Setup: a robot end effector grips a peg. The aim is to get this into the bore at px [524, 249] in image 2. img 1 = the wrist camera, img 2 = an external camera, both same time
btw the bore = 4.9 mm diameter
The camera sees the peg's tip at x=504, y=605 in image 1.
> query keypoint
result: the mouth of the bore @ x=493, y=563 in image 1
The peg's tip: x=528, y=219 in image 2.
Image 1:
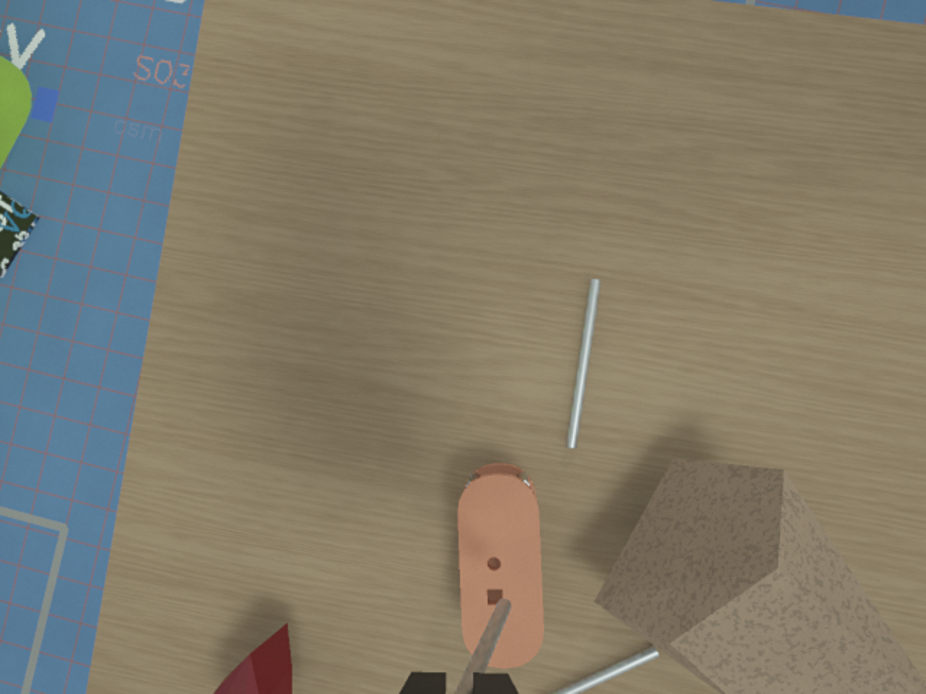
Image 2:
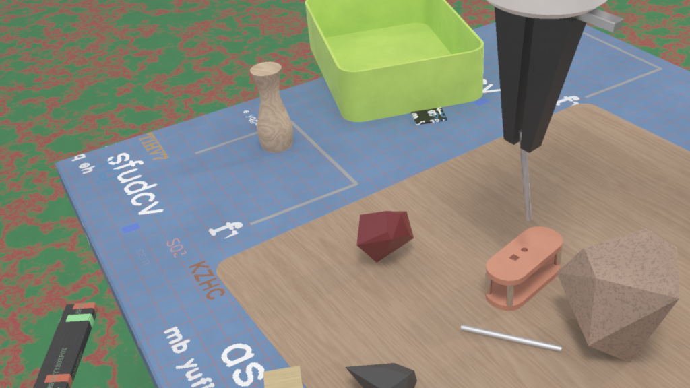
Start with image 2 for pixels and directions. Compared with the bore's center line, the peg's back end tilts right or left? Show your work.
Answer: Tip at x=528, y=219
50 mm back along its center line: x=523, y=155
If it were straight, that would be at x=532, y=159
The difference has a component of 8.8 px left
At about 1.53 px/mm, that's 8.8 / 1.53 = 5.8 mm
Its back end leans asin(5.8 / 50) = 7° that way, so its tip points right
=> Left

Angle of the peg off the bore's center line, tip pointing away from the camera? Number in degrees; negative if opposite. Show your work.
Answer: Tip at x=528, y=219
50 mm back along its center line: x=523, y=155
If it were straight, that would be at x=532, y=159
The difference has a component of 3.7 px away from the camera
At about 0.81 px/mm, that's 3.7 / 0.81 = 4.6 mm
Its back end leans asin(4.6 / 50) = 5° that way, so its tip points towards the camera
=> -5

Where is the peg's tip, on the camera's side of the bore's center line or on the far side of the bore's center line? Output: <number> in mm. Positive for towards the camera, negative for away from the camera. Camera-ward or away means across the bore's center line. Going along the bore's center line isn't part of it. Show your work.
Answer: Image 2: tip at x=528, y=219, bore at x=524, y=249
Image 1: tip at x=504, y=605, bore at x=493, y=563
Let g be the gap along the axis, d the offset away from image 2's camera, and s the offset to the right in image 2
s ≈ 1.6 mm
In image 2 it looks 21.4 mm out along the axis: 0.78 g + 0.63 d = 21.4
In image 1 it looks 12.1 mm out along the axis: 0.29 g - 0.72 d - 0.63 s = 12.1
Solving: g = 31.8 mm, d = -5.4 mm
=> 5.4

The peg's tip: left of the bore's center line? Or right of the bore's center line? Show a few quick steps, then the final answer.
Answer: Tip at x=528, y=219, bore at x=524, y=249
Gap along the axis ≈ 31.8 mm
Pushed straight in, it lands at x=526, y=254
Its miss has a component of 2.2 px right
Scale that way ≈ 1.41 px/mm
Offset = 2.2 / 1.41 = 1.6 mm
=> Right
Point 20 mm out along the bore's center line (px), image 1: x=492, y=582
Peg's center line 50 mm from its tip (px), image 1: x=471, y=679
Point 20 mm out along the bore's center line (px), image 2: x=525, y=227
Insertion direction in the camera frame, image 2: [0.08, 0.81, 0.57]
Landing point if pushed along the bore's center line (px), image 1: x=505, y=573
